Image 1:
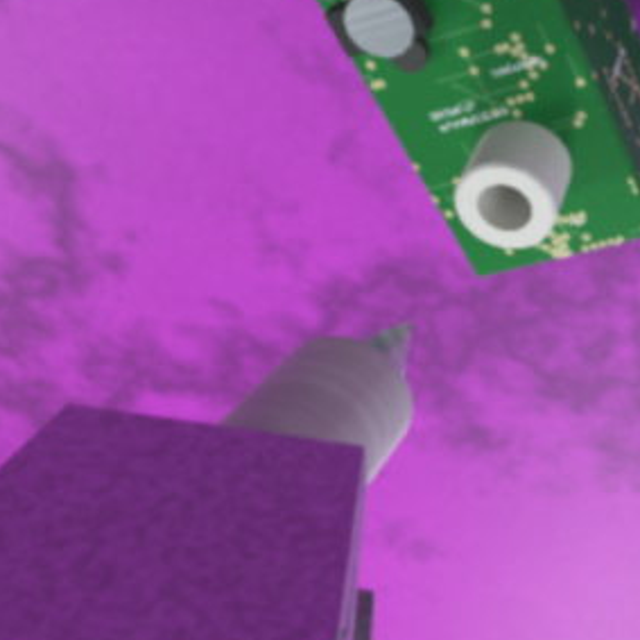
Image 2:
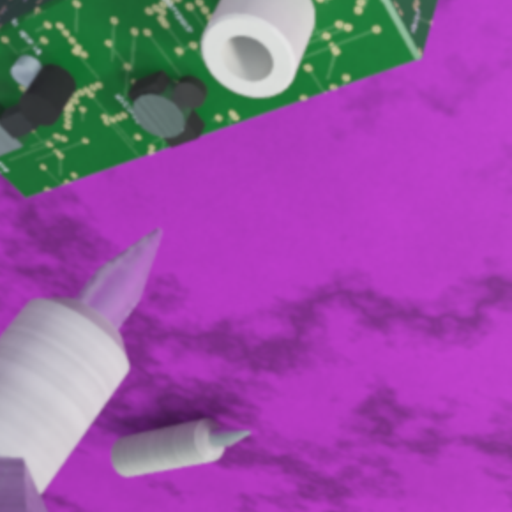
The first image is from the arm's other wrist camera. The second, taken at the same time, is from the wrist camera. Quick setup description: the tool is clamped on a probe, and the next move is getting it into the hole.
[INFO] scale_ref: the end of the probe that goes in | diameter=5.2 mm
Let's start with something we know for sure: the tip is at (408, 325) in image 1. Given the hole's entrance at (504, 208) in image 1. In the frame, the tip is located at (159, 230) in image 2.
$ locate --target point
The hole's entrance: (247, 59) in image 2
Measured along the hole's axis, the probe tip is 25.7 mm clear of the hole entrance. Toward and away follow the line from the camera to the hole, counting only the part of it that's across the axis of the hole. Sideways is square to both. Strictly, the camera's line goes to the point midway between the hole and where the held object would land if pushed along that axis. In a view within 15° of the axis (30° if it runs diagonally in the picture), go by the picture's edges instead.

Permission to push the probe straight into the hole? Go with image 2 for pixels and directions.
No. Tilt the probe's tail end 11 degrees to the right and 10 degrees nearer to the camera, pivoting on its tip. Shift the probe 0.0008 m to the right and 0.0042 m nearer to the camera. Then guide it straight in.
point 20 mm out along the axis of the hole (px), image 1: (458, 315)
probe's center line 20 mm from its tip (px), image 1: (319, 427)
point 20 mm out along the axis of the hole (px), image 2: (194, 172)
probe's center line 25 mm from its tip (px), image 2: (15, 420)
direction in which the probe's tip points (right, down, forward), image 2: [0.44, -0.76, 0.48]
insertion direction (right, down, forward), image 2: [0.22, -0.78, 0.59]
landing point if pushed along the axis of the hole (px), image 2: (229, 80)
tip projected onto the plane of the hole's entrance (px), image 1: (475, 183)
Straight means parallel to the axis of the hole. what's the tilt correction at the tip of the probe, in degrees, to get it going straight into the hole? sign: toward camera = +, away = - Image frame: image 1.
+12°
